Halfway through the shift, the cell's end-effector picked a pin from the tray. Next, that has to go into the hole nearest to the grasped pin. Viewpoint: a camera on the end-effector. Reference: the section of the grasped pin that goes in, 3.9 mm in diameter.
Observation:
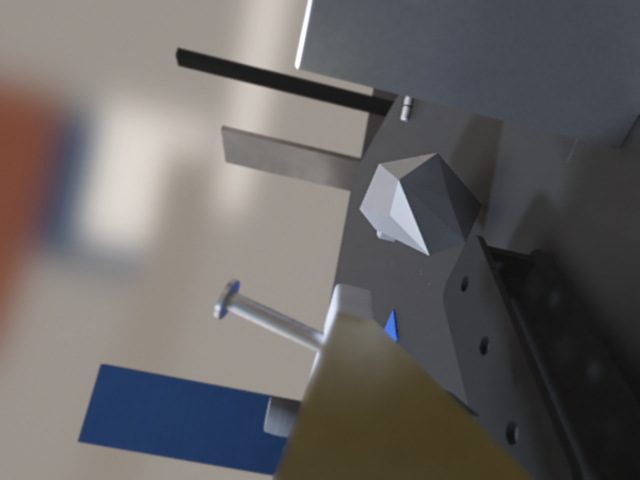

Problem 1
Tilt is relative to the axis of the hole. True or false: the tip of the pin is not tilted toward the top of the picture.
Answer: True
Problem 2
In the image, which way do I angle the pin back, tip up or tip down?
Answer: Tip up
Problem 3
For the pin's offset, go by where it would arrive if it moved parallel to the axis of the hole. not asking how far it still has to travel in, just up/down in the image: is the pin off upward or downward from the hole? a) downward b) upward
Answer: b
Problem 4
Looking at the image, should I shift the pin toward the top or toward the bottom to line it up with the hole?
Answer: Shift it toward the bottom of the image.
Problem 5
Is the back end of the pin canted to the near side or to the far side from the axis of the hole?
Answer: far side
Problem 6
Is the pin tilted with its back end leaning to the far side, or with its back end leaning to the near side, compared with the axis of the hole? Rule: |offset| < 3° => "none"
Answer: far side
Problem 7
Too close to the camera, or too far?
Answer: Too close.
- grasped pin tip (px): (478, 416)
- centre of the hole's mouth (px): (511, 432)
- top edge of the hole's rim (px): (512, 420)
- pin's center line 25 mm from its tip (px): (357, 359)
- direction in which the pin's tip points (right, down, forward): [0.91, 0.40, -0.13]
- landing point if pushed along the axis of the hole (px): (516, 424)
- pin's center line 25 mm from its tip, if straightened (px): (350, 392)
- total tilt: 17°
